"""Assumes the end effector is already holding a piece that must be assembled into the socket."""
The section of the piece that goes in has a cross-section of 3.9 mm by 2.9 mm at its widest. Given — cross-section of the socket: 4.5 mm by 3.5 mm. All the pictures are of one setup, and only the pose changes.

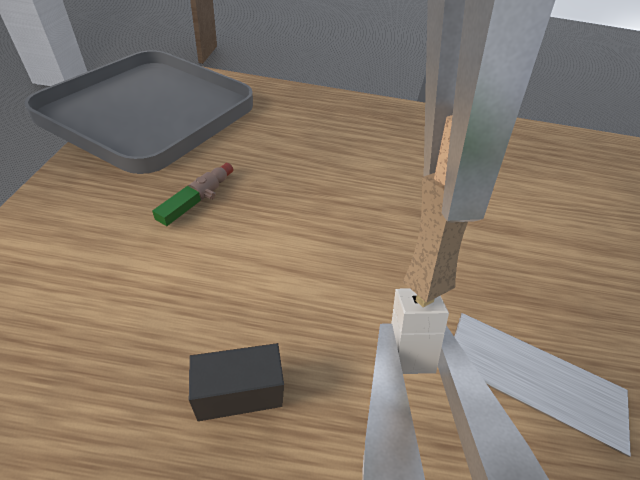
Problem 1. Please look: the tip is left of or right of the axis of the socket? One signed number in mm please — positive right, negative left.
1.0
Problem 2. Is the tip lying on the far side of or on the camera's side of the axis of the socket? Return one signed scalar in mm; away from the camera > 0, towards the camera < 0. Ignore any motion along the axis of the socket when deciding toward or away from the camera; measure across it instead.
-2.8
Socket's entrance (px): [421, 299]
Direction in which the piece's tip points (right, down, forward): [-0.01, 0.80, 0.60]

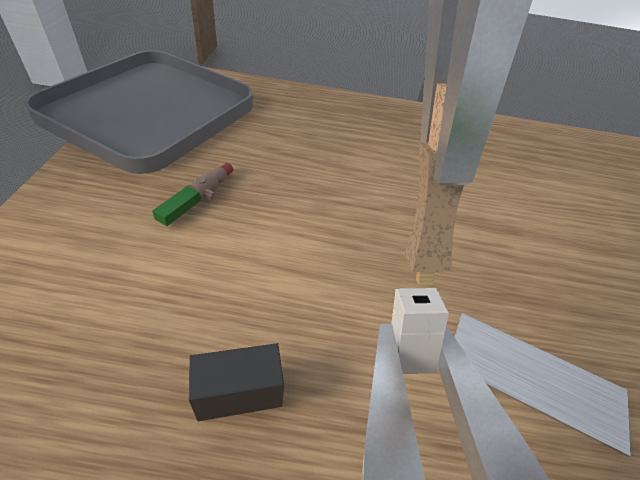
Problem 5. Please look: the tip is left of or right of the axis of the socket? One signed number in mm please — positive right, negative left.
0.0
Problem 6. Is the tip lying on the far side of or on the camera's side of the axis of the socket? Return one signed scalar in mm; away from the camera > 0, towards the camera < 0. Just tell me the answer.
0.0
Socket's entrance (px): [421, 299]
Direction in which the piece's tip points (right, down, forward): [0.00, 0.87, 0.49]
